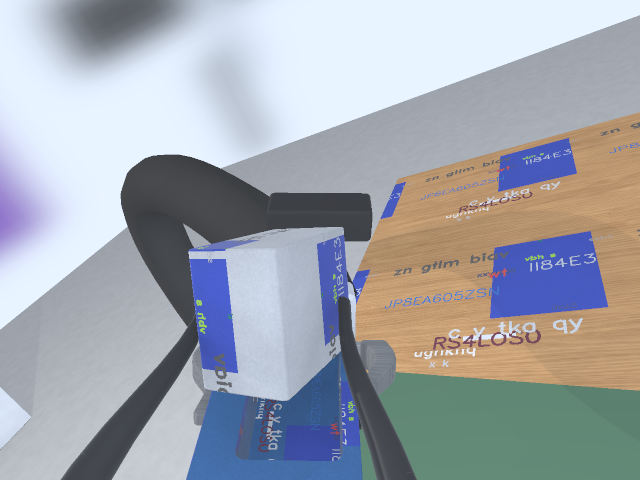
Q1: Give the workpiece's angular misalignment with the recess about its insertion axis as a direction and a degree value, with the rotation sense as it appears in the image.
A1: clockwise 23 deg

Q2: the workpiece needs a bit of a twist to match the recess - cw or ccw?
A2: ccw

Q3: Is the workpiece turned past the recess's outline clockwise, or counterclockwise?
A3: clockwise

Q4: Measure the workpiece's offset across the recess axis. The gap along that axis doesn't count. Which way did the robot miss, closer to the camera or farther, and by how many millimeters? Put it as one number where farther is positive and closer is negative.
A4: +3 mm

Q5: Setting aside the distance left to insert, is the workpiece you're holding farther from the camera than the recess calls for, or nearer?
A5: Farther

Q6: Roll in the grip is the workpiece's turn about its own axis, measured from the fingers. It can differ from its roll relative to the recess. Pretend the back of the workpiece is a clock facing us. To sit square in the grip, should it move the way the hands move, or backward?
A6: It should move backward, 26°.

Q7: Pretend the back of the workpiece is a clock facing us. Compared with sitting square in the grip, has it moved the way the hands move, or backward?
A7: It has moved the way the hands move, 26°.

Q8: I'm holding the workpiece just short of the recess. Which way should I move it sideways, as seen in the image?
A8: Right.

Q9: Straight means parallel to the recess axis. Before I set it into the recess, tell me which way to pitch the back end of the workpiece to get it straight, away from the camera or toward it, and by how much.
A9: Toward the camera by 23°

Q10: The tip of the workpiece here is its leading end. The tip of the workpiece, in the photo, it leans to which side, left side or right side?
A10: right

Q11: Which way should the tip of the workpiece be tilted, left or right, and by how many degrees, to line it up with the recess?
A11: Left, 3 degrees
